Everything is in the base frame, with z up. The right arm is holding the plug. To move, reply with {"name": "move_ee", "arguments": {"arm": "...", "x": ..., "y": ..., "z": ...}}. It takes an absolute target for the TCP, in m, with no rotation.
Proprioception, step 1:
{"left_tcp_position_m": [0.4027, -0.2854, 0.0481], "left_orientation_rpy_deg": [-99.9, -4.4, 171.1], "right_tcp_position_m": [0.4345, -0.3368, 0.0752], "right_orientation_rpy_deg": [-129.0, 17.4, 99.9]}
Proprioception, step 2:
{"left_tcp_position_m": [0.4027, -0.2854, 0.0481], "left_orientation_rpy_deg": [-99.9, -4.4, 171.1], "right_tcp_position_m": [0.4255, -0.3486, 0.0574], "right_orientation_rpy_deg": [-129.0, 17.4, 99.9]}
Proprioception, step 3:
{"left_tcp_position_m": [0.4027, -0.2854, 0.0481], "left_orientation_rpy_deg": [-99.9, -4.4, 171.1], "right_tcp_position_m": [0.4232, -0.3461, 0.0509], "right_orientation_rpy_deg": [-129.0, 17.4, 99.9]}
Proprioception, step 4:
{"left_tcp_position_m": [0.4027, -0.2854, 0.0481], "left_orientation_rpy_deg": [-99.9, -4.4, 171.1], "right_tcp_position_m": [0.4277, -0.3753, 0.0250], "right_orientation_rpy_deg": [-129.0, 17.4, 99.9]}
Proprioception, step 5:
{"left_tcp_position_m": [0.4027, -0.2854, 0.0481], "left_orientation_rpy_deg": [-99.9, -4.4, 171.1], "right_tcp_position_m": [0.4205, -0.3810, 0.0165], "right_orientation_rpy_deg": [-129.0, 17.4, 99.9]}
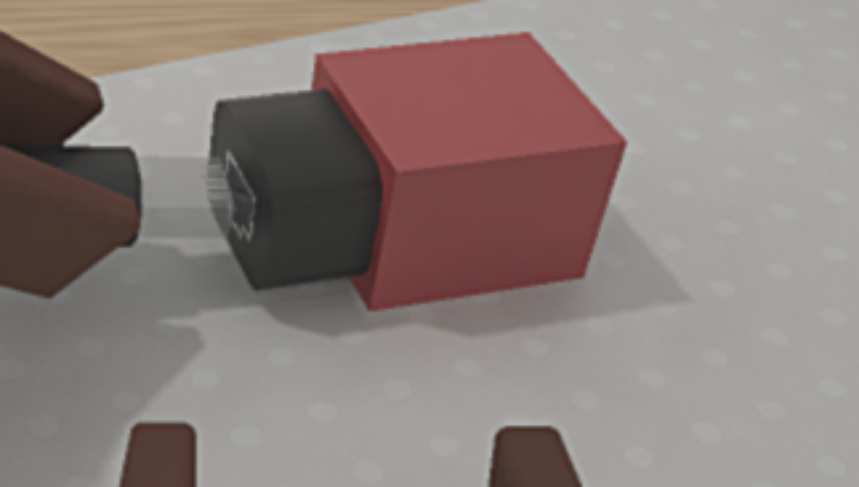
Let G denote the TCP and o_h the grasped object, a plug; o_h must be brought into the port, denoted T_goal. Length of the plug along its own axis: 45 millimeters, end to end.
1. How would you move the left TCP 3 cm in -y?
{"name": "move_ee", "arguments": {"arm": "left", "x": 0.4027, "y": -0.3154, "z": 0.0481}}
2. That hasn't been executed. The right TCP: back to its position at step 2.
{"name": "move_ee", "arguments": {"arm": "right", "x": 0.4255, "y": -0.3486, "z": 0.0574}}
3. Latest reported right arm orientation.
[-129.0, 17.4, 99.9]
